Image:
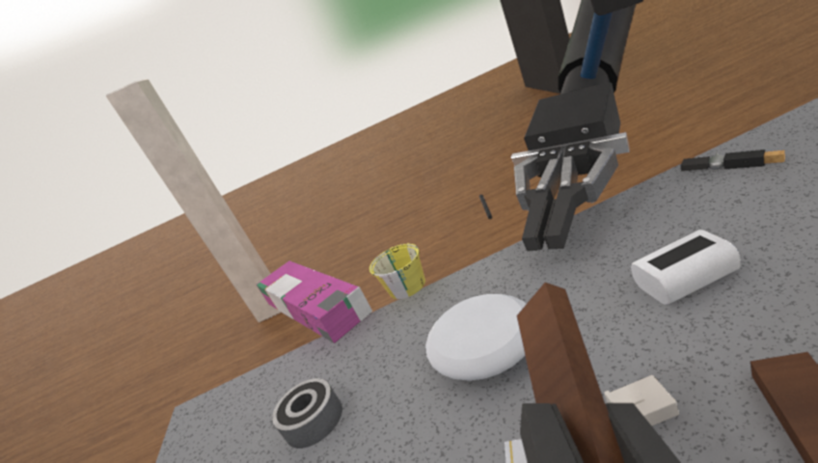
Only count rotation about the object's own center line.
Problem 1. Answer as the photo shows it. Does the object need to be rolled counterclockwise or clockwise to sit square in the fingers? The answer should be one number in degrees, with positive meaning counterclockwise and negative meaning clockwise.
+24

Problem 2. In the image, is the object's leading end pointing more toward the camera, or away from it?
away

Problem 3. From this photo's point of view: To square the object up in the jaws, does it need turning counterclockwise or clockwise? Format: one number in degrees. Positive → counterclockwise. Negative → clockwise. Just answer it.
+24
